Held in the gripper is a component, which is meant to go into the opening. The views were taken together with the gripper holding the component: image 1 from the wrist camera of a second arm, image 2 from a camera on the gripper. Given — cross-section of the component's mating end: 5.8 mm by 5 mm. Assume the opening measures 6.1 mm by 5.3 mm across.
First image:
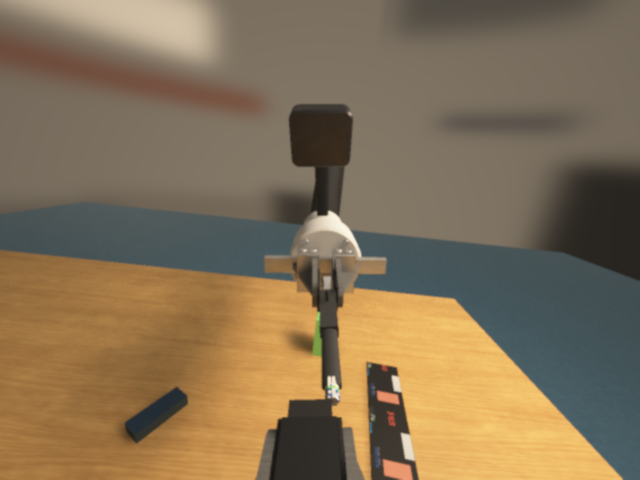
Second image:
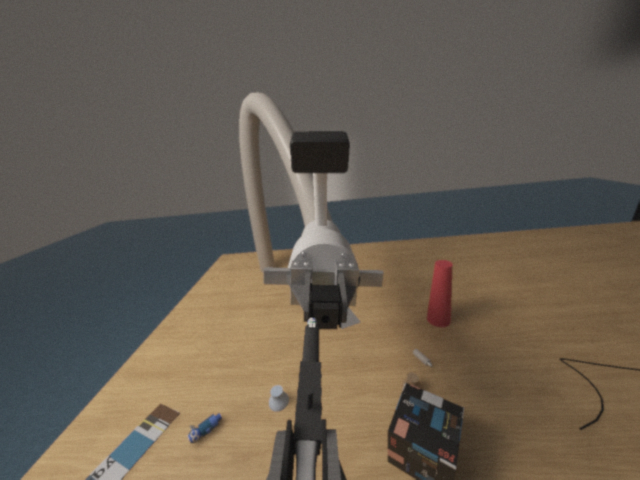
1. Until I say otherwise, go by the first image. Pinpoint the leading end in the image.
(332,401)

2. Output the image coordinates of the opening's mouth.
(311,412)

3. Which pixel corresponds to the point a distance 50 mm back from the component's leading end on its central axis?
(328,315)

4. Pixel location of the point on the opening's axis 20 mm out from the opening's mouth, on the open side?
(312,366)

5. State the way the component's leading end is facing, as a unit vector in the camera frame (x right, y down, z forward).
[0.00, 0.39, -0.92]

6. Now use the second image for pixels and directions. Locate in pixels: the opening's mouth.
(325,319)

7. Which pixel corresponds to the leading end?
(312,321)

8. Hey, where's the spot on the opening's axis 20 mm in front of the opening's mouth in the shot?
(326,340)

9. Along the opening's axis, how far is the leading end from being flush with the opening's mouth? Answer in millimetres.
3.5 mm

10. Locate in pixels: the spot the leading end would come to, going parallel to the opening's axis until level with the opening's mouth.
(312,318)

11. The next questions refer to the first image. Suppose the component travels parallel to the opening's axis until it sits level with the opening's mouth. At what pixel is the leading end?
(333,411)
